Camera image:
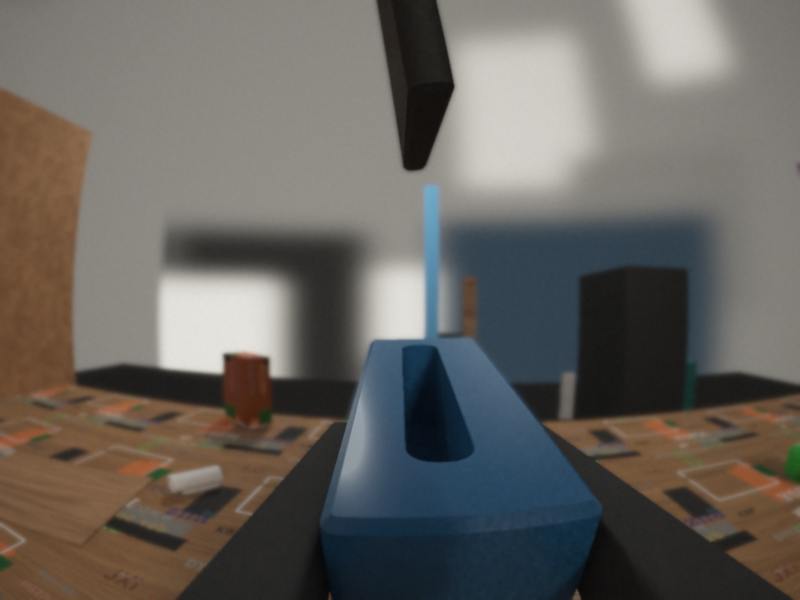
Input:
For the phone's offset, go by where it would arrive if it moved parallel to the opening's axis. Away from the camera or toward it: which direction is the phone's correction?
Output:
Toward the camera.
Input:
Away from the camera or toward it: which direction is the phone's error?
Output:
Away from the camera.
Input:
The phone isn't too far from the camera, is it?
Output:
Yes, it is.
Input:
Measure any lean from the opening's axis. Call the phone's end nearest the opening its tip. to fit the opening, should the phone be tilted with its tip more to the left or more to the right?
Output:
left
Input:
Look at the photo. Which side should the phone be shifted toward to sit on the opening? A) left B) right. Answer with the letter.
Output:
B
